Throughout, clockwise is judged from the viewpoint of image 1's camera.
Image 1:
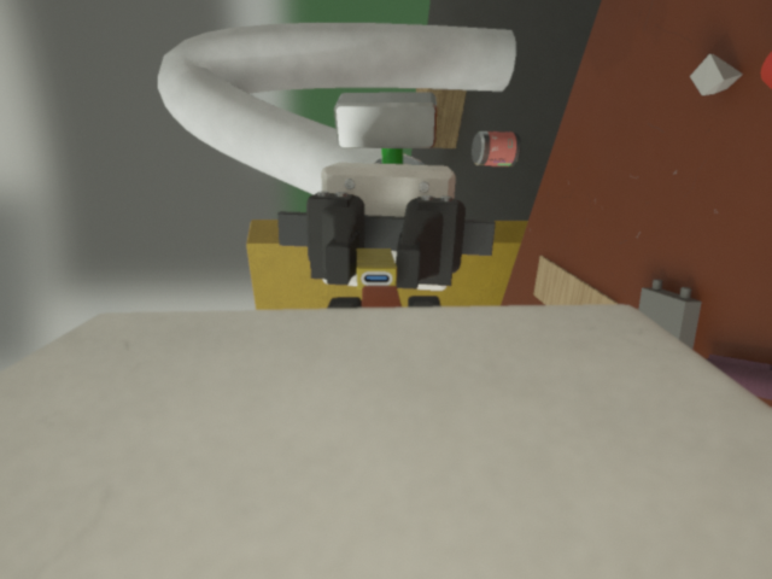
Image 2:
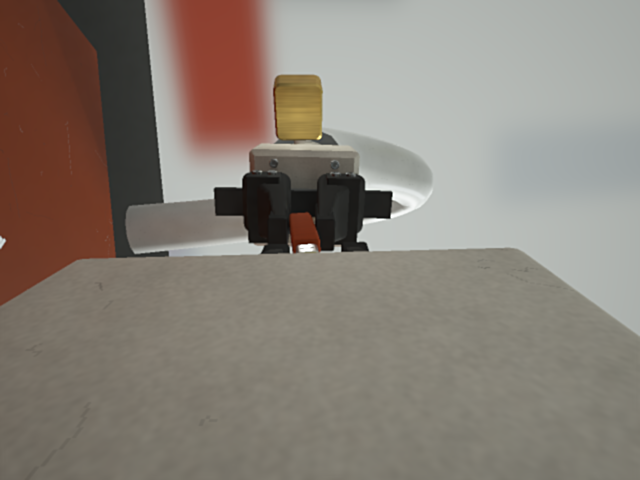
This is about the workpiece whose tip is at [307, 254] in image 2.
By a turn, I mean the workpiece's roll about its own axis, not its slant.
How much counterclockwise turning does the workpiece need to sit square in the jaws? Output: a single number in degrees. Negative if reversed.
4
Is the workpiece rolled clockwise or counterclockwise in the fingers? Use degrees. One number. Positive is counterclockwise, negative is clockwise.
-4
